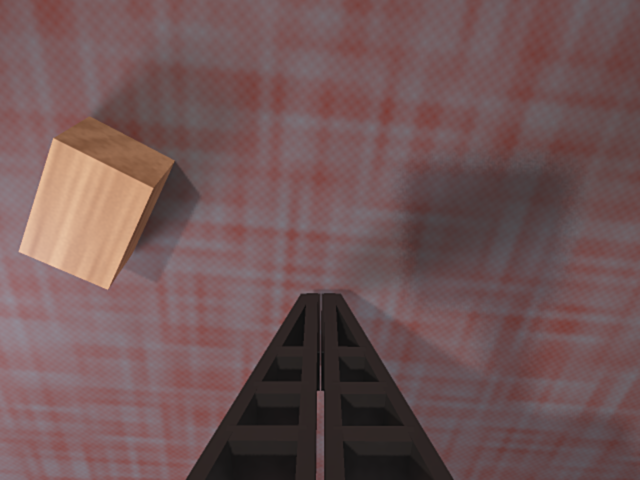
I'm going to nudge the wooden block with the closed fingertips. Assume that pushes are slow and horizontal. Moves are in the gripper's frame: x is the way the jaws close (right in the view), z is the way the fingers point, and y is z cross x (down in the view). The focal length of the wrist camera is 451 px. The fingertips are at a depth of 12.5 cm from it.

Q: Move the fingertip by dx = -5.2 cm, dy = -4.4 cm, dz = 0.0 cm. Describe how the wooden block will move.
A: It slides, and turns counterclockwise by about 45° (seen from above).

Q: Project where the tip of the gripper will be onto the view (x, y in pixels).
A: (95, 161)

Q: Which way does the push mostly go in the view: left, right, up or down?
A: left

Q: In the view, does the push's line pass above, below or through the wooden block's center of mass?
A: Above it

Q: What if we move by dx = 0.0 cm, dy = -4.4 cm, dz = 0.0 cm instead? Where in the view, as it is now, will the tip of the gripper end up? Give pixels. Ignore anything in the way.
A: (321, 161)
